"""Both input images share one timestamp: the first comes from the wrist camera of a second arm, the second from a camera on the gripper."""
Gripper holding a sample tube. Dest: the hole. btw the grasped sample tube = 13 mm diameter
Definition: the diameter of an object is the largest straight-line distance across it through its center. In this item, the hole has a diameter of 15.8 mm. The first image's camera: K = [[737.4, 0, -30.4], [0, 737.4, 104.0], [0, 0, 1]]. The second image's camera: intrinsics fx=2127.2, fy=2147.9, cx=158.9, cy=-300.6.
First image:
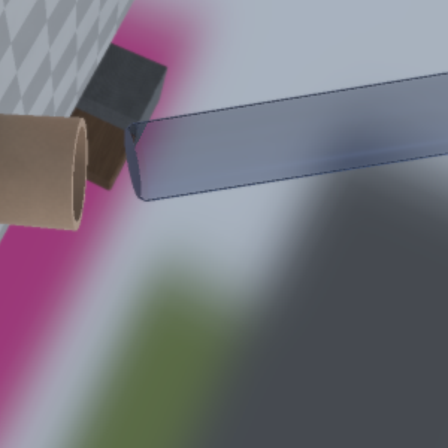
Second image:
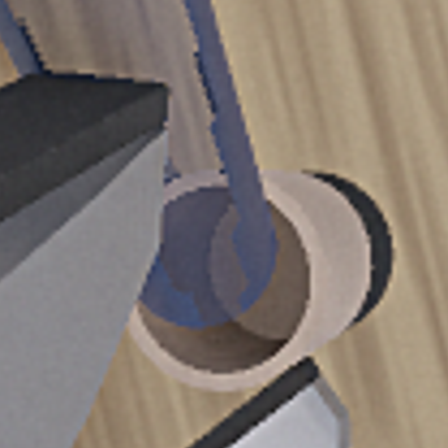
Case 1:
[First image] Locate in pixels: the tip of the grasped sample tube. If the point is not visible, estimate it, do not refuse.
(132, 163)
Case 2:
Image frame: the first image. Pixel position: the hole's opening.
(79, 173)
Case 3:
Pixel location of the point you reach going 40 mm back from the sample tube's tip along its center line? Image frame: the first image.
(380, 123)
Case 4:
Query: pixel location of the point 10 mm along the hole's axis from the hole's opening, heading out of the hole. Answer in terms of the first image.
(141, 178)
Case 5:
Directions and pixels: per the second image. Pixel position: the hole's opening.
(220, 278)
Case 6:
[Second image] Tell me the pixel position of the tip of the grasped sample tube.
(200, 251)
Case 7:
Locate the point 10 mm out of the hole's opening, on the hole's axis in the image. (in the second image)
(201, 283)
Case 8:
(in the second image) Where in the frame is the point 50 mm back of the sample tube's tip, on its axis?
(113, 31)
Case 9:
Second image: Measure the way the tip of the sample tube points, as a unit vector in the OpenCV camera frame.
[0.13, 0.50, 0.86]
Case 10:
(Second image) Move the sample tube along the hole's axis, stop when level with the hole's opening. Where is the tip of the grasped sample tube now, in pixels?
(216, 248)
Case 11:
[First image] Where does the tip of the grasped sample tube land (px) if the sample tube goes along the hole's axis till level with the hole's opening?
(81, 159)
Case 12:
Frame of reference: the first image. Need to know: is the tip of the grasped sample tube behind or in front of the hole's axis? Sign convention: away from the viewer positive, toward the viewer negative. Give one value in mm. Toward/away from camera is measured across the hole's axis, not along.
1.0
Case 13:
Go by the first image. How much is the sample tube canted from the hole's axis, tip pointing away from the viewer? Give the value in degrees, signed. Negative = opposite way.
-12.0
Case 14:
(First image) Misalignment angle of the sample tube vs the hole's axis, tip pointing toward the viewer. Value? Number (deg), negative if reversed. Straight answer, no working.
12.0
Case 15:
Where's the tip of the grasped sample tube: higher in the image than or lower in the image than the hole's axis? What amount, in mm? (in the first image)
Higher, 2.3 mm
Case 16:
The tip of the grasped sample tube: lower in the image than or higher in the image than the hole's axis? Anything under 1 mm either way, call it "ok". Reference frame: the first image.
Higher
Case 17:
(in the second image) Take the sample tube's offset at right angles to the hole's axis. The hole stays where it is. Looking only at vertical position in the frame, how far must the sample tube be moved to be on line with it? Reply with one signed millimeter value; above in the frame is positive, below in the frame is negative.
-2.5 mm
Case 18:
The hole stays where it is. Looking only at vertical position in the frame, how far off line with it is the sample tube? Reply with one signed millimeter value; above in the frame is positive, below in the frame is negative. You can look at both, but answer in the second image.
+2.5 mm
